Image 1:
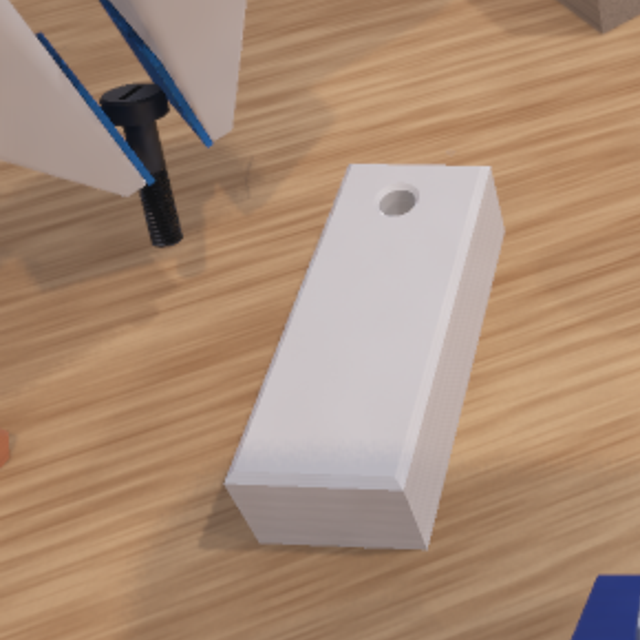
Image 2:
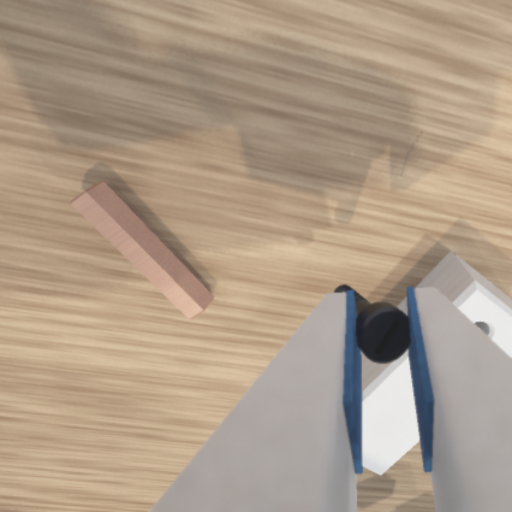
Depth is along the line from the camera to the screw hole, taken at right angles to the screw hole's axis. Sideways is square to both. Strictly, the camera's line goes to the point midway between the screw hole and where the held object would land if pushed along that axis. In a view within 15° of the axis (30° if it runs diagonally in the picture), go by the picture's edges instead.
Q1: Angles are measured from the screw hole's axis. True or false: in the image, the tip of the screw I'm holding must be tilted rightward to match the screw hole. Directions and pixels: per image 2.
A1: True
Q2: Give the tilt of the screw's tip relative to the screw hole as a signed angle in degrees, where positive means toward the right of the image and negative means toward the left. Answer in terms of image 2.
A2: -17°
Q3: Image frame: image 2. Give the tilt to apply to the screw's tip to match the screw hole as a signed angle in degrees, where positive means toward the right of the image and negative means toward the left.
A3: +17°
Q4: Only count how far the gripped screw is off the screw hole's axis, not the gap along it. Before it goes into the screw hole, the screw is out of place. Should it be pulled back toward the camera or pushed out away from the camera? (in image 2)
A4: Pushed out
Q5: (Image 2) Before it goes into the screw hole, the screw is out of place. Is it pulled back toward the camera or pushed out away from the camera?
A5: Pulled back
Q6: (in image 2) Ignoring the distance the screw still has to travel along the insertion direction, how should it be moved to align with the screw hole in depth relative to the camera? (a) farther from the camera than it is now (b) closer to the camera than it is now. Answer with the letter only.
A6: a
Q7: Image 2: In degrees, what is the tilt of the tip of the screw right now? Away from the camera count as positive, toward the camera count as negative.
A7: +10°
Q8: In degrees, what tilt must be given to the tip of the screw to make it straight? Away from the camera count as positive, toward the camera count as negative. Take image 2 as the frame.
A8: -10°
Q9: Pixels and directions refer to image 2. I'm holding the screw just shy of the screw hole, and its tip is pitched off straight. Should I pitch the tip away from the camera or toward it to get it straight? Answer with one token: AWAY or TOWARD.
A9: TOWARD
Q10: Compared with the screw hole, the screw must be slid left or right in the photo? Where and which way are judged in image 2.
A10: Right
